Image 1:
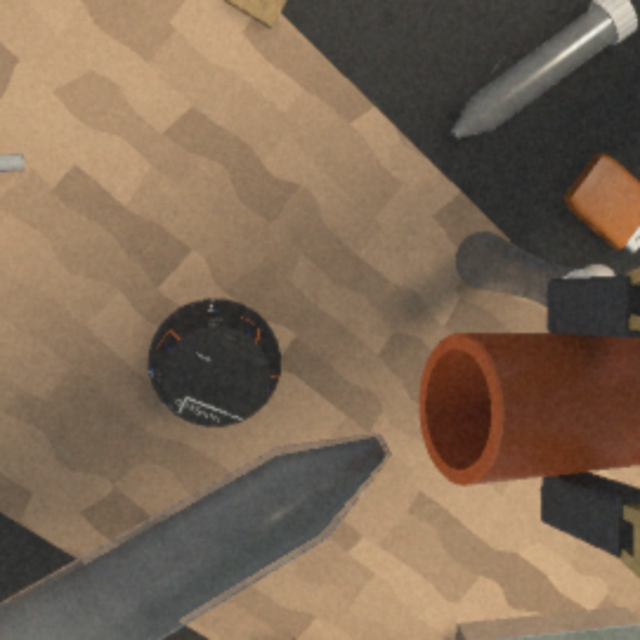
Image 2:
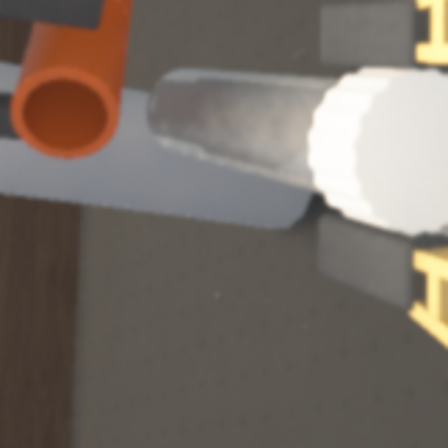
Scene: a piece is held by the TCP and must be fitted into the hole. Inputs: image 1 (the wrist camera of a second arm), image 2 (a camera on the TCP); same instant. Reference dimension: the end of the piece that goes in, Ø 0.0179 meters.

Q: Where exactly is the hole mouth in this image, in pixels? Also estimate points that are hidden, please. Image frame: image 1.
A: [456, 409]

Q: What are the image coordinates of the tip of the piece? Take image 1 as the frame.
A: [385, 443]

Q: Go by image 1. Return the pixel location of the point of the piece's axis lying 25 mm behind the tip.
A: [255, 520]

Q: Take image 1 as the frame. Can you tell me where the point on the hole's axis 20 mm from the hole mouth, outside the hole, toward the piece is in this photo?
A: [339, 415]

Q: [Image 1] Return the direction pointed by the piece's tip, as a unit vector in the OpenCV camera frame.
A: [0.84, -0.48, 0.25]

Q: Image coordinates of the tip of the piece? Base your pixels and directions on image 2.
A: [160, 106]

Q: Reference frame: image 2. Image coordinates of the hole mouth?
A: [65, 115]

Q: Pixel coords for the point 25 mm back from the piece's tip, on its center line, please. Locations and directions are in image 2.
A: [203, 114]

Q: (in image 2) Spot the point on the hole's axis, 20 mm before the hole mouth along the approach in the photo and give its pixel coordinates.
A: [55, 164]

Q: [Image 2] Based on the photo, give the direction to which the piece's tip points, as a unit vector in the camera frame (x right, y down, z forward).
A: [-0.45, -0.05, 0.89]

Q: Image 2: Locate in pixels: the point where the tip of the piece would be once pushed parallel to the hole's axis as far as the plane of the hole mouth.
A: [160, 102]

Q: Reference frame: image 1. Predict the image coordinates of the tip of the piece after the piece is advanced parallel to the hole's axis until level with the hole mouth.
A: [393, 443]

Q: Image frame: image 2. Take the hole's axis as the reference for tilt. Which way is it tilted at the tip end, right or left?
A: left

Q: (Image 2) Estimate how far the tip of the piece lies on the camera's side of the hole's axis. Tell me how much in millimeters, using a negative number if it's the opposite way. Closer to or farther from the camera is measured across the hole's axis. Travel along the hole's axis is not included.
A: 6.1

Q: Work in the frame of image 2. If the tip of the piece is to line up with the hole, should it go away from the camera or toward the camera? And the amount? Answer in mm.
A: 6.1 mm away

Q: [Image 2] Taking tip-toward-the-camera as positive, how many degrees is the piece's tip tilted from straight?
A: -29 degrees

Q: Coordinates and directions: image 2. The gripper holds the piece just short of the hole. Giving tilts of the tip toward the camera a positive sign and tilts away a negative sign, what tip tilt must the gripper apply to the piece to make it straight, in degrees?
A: +29°

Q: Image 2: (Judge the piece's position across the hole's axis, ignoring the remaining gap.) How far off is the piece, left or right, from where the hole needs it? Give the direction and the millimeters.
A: 20.6 mm right

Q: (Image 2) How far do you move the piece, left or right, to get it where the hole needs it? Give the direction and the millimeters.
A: 20.6 mm left

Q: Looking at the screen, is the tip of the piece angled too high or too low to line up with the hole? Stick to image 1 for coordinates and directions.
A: Too high

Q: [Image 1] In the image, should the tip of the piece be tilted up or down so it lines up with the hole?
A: down
